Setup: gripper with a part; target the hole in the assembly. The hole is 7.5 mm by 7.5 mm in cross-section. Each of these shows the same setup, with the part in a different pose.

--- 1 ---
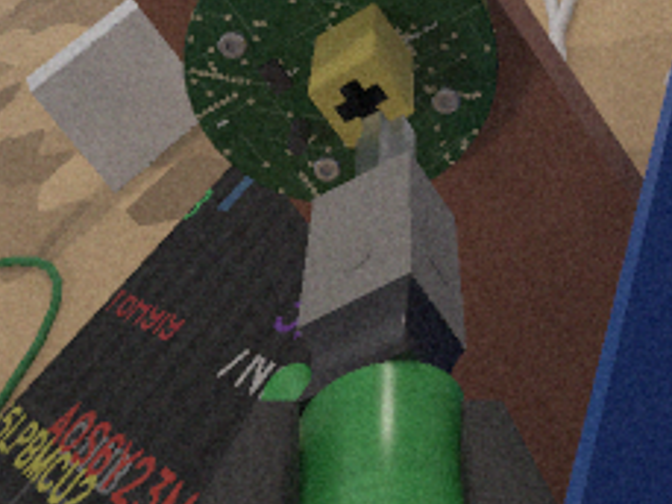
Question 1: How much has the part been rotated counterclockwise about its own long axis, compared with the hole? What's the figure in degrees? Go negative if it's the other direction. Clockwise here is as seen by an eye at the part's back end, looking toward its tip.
-2.0
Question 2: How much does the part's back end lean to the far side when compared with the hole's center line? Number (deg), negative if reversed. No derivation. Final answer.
+0.3
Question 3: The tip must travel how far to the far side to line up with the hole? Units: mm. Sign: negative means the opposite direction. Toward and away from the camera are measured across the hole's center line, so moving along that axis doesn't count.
+2.2
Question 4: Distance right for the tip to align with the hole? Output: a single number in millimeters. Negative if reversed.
-3.5
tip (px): (385, 133)
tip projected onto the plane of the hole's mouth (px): (386, 90)

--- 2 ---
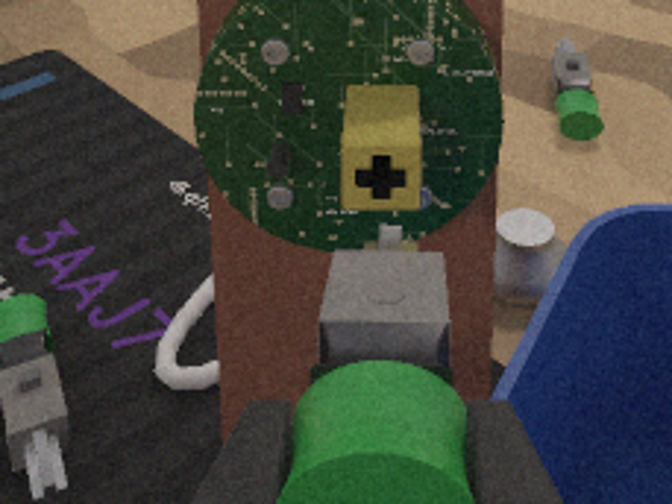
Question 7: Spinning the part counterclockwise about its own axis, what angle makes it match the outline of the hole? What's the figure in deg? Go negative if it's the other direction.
0.0
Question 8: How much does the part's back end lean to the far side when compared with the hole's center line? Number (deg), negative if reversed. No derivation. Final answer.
-19.7
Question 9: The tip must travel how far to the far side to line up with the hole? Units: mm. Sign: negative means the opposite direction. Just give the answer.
-1.7
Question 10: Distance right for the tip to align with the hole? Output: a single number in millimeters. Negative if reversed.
-1.4
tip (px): (390, 251)
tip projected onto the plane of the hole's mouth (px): (390, 187)
